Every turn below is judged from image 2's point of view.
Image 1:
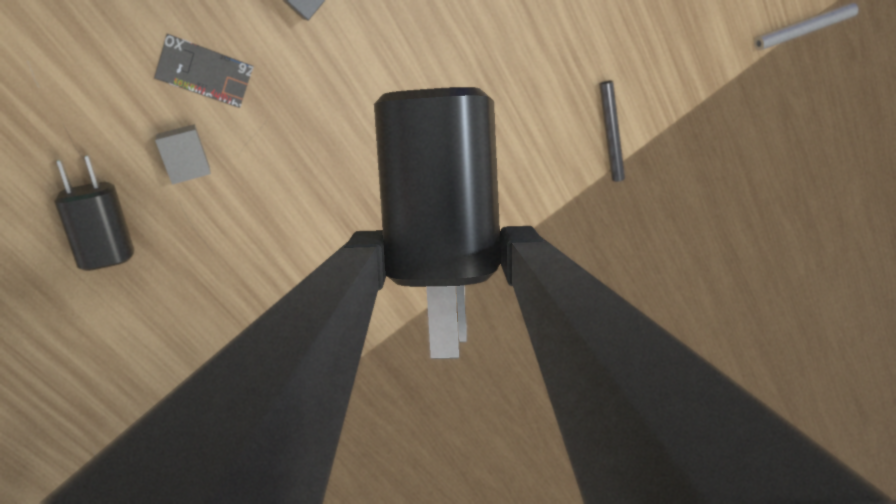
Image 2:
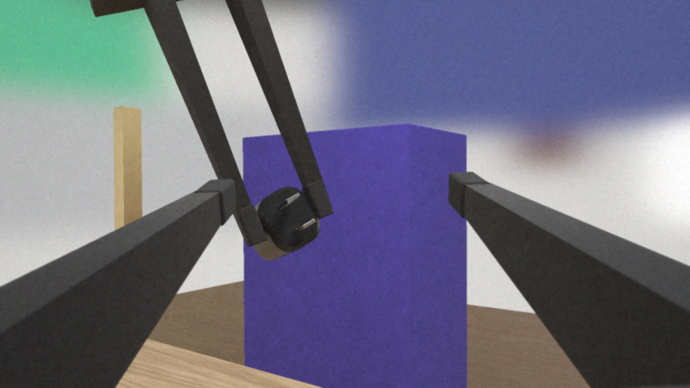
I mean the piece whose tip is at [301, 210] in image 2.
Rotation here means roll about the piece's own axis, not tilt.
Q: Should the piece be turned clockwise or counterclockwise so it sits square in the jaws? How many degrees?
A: 10° clockwise
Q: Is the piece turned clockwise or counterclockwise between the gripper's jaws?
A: counterclockwise
